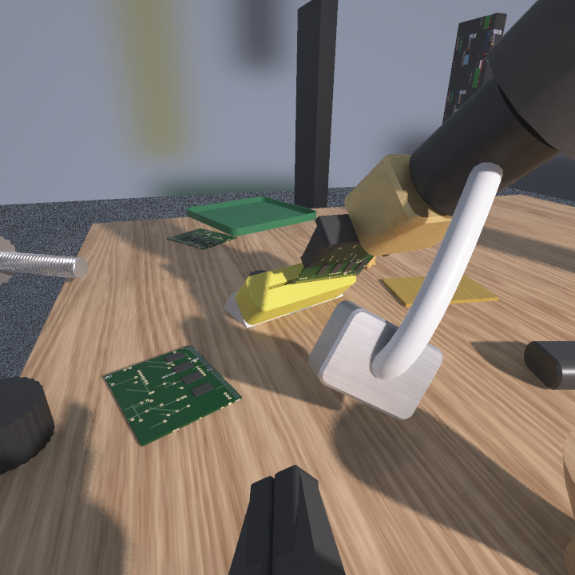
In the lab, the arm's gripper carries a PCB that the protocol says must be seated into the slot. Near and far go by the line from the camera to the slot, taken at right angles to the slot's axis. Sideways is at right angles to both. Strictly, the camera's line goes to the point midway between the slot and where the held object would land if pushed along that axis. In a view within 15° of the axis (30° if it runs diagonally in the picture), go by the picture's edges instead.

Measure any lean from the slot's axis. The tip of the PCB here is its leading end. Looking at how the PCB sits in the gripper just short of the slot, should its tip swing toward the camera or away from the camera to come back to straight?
Its tip should swing 8° away from the camera.

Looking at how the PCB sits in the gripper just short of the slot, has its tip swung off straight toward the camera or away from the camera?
Its tip has swung 8° toward the camera.

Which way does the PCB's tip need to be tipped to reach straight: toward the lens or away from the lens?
Away from the lens, by 8°.

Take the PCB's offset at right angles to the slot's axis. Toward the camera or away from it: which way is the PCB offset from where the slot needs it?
Away

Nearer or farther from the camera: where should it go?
nearer

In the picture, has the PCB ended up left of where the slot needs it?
No

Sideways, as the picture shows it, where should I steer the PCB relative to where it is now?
Further left

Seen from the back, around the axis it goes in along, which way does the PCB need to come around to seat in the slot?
Counterclockwise

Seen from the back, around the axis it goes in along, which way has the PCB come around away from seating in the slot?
Clockwise
